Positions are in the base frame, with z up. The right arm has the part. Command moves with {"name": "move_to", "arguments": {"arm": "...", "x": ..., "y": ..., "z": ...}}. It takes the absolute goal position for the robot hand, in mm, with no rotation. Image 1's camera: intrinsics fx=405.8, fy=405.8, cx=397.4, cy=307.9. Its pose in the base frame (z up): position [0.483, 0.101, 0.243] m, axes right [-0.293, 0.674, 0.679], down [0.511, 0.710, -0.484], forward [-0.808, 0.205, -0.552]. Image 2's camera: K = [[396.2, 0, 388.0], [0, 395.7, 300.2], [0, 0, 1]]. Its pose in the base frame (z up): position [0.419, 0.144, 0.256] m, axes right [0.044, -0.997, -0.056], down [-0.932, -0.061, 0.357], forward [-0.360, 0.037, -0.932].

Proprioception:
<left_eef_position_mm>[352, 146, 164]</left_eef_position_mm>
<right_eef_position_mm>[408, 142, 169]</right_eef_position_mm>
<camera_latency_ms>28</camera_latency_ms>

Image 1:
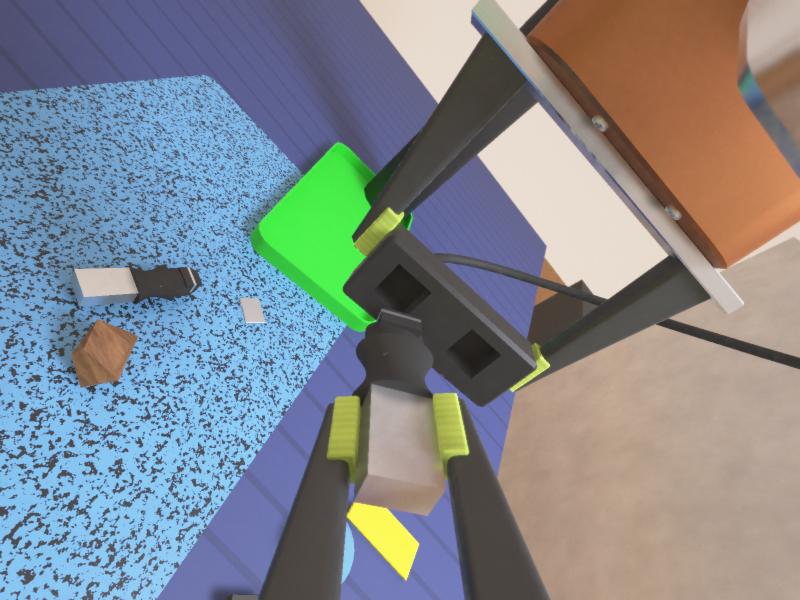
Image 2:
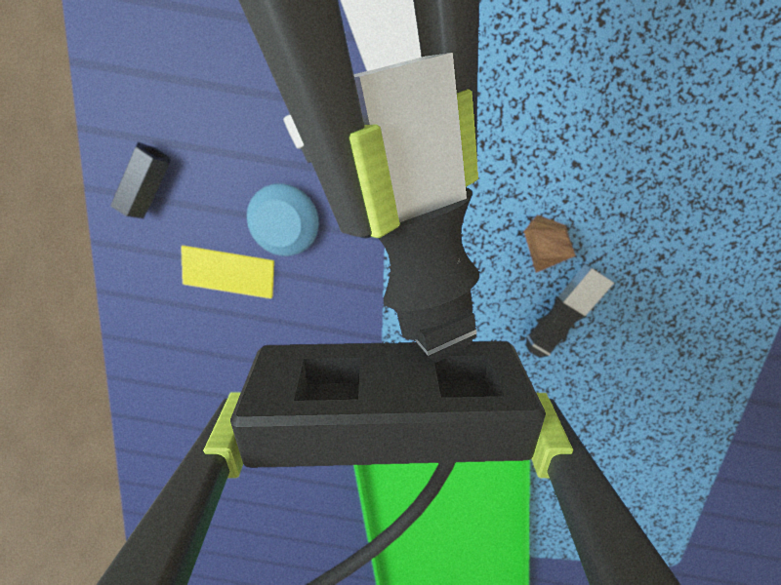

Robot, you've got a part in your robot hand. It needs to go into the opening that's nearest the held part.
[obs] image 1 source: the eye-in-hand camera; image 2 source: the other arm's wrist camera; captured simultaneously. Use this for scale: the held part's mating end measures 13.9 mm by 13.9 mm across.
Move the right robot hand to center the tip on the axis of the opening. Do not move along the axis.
{"name": "move_to", "arguments": {"arm": "right", "x": 407, "y": 136, "z": 177}}
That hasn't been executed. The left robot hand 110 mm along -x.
{"name": "move_to", "arguments": {"arm": "left", "x": 242, "y": 146, "z": 164}}
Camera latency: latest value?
28 ms
